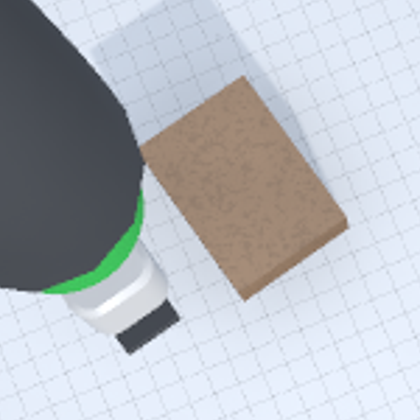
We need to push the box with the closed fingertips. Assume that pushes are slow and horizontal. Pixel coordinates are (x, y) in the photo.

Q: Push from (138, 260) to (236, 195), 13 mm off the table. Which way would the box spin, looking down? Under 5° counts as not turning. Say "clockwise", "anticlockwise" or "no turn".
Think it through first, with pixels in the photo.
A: In the photo, it goes mostly right.
The center of mass is at (243, 188).
The push's line passes through the center of mass.
Pushing right, through the center of mass, slides it with almost no turn.
Answer: no turn
